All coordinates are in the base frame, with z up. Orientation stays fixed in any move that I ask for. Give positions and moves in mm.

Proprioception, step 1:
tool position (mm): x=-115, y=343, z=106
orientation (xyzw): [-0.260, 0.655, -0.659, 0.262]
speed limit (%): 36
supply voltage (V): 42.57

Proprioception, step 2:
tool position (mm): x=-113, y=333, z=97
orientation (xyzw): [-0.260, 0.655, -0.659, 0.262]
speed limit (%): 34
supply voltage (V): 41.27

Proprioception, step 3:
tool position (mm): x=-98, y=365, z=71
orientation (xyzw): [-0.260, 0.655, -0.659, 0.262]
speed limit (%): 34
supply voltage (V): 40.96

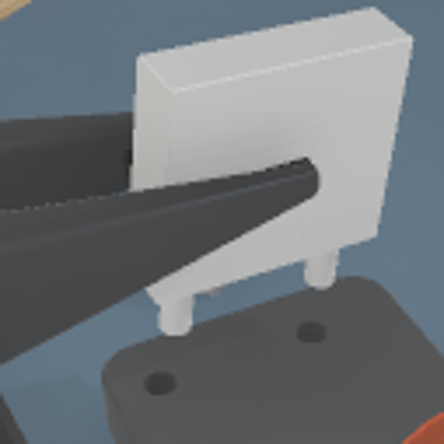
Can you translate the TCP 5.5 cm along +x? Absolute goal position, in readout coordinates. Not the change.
x=-43, y=365, z=71

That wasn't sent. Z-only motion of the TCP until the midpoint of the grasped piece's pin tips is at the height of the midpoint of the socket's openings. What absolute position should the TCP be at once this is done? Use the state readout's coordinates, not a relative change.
x=-98, y=365, z=58

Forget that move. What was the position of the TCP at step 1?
x=-115, y=343, z=106

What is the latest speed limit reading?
34%
